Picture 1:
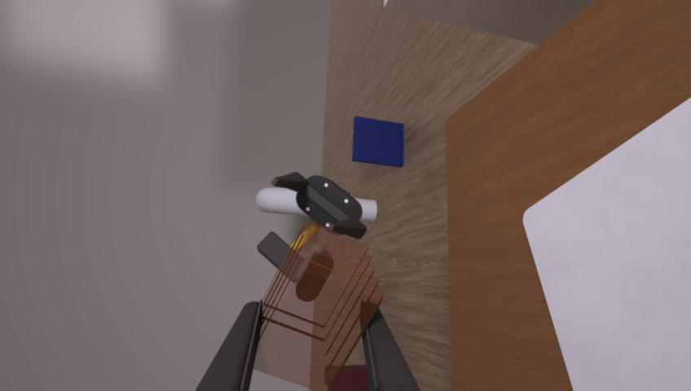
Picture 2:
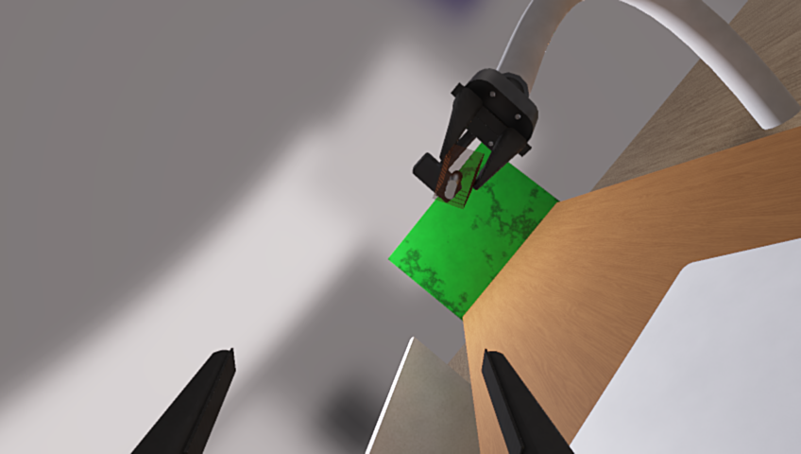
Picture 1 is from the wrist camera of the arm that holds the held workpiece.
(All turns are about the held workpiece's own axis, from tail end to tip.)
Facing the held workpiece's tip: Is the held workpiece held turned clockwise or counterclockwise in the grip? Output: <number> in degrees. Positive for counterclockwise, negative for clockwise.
+24
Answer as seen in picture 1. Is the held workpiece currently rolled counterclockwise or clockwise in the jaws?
clockwise
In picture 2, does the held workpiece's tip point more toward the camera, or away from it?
toward
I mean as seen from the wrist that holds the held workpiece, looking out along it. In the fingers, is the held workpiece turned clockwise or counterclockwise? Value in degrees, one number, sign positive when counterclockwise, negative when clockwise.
-24
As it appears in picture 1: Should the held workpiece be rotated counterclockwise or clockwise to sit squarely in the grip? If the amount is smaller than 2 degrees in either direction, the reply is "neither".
counterclockwise
